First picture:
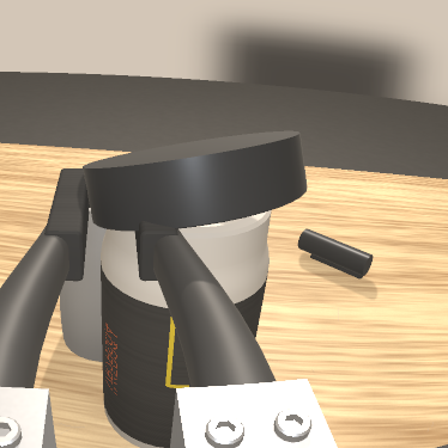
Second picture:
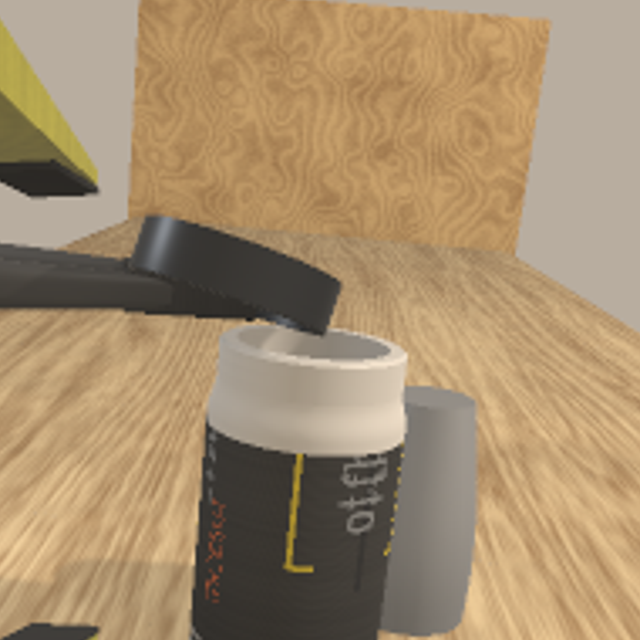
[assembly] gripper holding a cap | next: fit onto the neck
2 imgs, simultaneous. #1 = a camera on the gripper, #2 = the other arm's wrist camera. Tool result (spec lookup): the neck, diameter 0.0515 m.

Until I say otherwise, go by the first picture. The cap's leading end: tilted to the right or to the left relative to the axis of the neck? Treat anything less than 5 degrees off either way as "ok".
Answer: Right
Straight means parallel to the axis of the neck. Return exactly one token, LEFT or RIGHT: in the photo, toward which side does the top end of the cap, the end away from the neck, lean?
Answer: LEFT
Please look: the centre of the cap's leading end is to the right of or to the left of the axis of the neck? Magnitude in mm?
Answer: Right, 2.9 mm
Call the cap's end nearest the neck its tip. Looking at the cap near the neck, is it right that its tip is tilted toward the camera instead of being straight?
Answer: Yes
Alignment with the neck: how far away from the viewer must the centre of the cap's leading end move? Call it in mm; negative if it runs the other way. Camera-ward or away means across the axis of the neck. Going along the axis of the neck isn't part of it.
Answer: 24.4
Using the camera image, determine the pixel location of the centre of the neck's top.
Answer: x=189, y=195
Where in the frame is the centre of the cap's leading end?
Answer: x=199, y=202
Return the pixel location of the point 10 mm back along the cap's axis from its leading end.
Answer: x=193, y=164
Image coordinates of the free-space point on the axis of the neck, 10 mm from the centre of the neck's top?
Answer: x=191, y=165
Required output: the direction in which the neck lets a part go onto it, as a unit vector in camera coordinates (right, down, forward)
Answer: [-0.02, 0.93, 0.38]
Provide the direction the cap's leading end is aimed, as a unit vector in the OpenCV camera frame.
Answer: [0.17, 0.98, 0.12]
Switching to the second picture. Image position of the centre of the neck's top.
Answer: x=313, y=342
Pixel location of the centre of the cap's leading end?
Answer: x=226, y=302
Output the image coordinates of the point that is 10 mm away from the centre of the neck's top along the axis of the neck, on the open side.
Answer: x=317, y=306
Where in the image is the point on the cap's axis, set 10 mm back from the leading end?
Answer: x=238, y=267
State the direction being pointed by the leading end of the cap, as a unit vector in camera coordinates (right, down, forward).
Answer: [-0.32, 0.95, 0.04]
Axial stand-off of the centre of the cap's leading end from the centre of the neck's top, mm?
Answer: 9.1 mm
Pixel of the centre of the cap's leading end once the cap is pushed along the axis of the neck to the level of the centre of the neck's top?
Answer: x=224, y=336
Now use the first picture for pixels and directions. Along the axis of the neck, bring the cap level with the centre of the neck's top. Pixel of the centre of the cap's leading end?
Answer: x=196, y=233
